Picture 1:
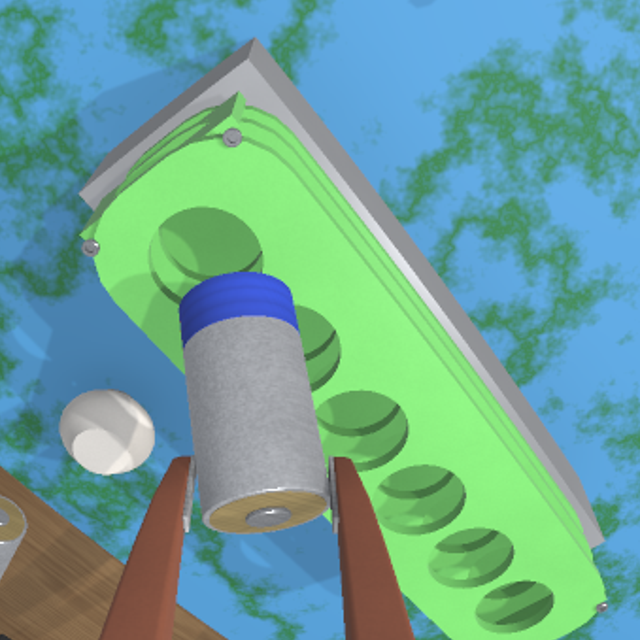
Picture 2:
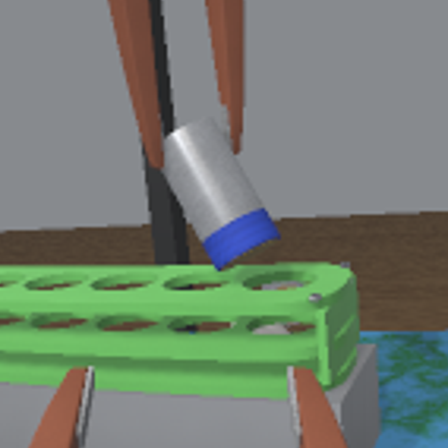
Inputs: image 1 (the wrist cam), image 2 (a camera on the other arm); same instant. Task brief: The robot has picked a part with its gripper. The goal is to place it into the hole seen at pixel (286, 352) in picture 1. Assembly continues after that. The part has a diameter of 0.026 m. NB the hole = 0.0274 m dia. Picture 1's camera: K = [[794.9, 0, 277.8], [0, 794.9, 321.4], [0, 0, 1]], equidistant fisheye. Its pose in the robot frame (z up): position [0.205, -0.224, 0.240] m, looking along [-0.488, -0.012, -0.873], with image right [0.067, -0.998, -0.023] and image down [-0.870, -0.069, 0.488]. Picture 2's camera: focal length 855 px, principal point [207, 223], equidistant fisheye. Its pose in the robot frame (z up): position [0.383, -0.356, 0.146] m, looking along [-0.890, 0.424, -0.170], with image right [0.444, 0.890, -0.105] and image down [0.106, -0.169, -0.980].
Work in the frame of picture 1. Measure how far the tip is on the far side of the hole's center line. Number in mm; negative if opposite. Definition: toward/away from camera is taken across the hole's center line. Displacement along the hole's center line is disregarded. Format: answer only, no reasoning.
-18

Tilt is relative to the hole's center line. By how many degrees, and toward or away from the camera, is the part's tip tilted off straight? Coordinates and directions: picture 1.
28 degrees, toward the camera.

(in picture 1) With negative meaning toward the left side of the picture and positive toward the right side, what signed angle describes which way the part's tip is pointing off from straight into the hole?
-12°

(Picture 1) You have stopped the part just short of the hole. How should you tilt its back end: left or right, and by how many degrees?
Left, 12°

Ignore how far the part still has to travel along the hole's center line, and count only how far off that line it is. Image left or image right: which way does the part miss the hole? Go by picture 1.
Image left

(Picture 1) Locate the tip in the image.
[235, 304]

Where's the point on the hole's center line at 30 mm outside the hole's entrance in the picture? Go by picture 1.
[284, 424]

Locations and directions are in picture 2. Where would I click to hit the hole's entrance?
[199, 281]

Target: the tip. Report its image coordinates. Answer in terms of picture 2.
[249, 254]

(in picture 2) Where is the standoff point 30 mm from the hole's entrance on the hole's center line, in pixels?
[190, 201]

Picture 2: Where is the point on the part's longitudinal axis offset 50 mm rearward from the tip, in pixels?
[183, 136]

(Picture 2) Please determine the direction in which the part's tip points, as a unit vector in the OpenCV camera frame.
[0.48, 0.86, -0.18]

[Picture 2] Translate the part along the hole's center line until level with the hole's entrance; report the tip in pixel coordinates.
[252, 282]

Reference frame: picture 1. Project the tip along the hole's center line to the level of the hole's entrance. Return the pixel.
[238, 284]
